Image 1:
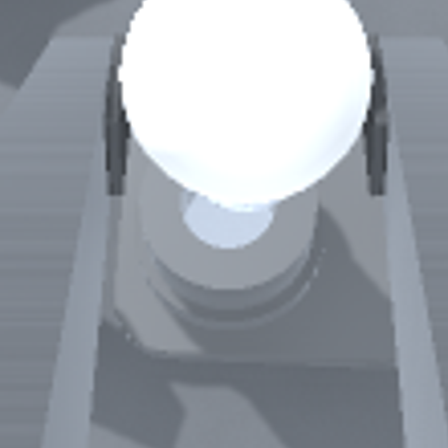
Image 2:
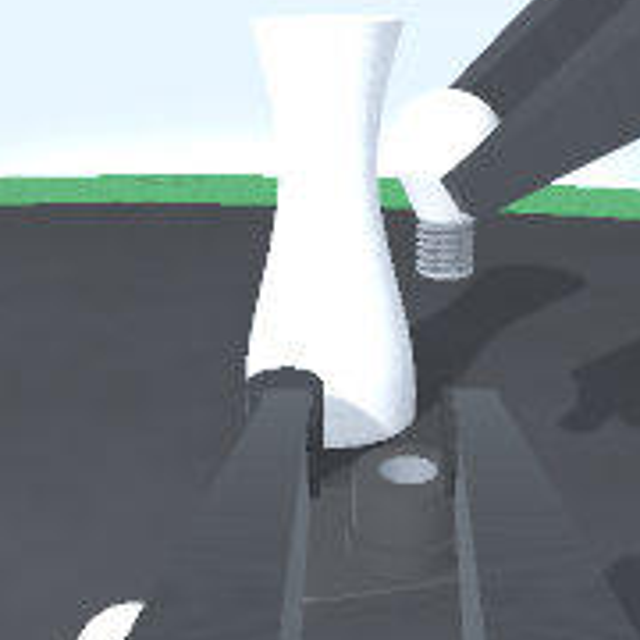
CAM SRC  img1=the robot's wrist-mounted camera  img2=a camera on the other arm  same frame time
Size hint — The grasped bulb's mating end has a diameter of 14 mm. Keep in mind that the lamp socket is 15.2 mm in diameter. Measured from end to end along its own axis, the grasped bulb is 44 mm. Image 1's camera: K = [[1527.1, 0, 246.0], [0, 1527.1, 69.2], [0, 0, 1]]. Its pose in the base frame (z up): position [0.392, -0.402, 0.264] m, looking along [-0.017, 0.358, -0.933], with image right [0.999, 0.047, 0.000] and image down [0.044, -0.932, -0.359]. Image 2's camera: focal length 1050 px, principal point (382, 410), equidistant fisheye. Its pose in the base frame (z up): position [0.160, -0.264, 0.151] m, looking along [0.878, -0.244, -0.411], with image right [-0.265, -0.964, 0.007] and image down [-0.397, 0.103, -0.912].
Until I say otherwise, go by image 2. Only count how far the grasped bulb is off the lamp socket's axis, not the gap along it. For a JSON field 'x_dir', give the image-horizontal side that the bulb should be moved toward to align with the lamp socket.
left
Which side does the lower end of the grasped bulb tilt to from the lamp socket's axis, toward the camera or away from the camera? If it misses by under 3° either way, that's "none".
none
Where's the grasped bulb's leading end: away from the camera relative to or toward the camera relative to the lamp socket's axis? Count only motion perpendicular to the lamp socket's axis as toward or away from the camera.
away
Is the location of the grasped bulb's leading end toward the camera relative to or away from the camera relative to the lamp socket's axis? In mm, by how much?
away, 6.1 mm
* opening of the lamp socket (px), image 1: (228, 202)
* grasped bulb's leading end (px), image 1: (246, 162)
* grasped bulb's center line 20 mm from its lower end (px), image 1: (246, 109)
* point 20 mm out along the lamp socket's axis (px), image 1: (226, 164)
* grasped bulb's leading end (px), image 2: (444, 271)
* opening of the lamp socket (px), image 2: (408, 469)
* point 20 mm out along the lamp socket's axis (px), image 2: (409, 397)
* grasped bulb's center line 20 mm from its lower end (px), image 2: (446, 190)
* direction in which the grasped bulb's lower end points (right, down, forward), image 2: [-0.01, 0.91, 0.41]
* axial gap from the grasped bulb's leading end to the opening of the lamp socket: 50.8 mm
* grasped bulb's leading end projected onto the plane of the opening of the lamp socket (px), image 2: (438, 459)
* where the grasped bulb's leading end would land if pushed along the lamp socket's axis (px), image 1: (246, 259)
